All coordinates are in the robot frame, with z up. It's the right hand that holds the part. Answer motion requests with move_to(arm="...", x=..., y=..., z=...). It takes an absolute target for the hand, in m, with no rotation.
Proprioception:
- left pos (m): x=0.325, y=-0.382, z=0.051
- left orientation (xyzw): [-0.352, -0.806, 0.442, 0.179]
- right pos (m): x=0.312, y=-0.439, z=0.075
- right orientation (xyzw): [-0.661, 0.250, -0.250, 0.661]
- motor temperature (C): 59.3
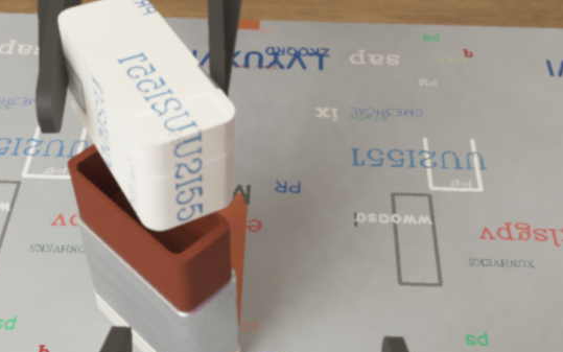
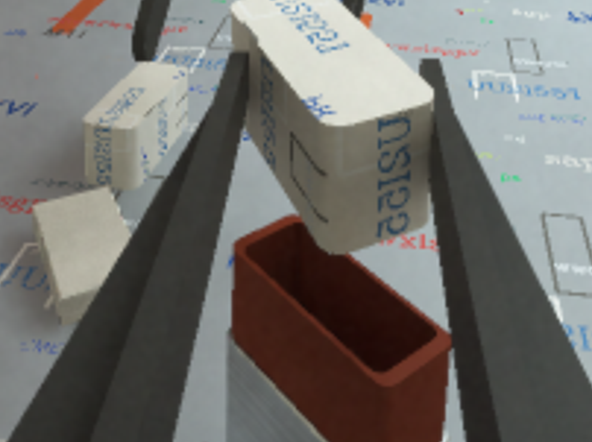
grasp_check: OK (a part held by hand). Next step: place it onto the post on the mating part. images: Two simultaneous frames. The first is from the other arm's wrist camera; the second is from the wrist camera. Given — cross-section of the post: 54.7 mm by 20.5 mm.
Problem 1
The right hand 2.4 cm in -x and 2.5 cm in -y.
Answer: move_to(arm="right", x=0.288, y=-0.464, z=0.075)
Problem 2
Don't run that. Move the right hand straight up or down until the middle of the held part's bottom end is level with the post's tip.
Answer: move_to(arm="right", x=0.312, y=-0.439, z=0.047)
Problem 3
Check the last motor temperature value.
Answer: 59.3 C
